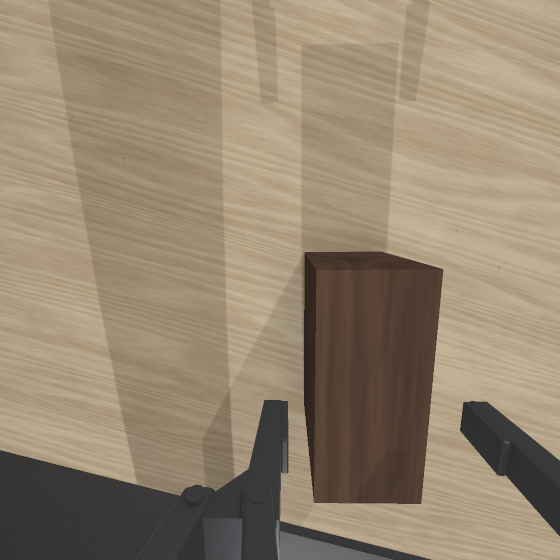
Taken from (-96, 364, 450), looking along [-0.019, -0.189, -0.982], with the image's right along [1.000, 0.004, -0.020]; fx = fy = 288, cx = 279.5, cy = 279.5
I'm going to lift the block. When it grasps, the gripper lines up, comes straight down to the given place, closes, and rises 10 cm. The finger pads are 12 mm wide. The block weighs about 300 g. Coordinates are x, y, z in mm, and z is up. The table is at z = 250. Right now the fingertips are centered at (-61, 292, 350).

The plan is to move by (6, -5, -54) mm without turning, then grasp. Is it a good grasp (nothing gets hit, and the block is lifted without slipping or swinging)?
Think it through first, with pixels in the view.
Open fingertips: (298, 360) and (414, 361)
Their height above the table: 46 mm
Way in: clear.
The fingers overlap it by 34 mm from their tips.
Width at the pads: 52 mm
Once gripped, the pads press on it head-on.
Weight: about 300 g
Center of mass: (352, 356), 2 mm horizontally from the middle of where it's gripped
The pads can hold that.
Answer: Yes

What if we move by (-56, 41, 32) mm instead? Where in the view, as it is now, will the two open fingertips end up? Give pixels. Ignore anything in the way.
(71, 346) and (329, 347)

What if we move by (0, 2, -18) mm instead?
(287, 385) and (437, 386)

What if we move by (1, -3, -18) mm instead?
(289, 395) and (437, 395)

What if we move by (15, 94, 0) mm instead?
(337, 155) and (545, 152)
